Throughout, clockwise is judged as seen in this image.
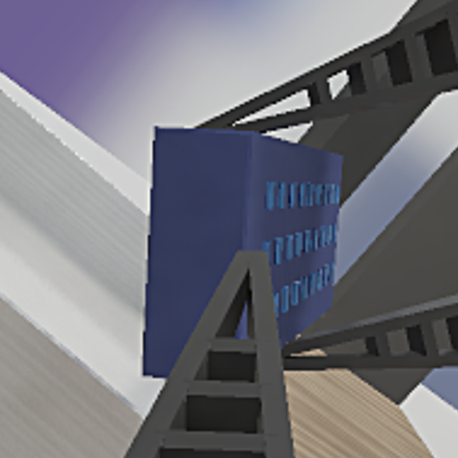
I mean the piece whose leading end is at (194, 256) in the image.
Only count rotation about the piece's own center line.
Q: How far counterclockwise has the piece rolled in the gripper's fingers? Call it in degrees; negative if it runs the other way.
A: -17
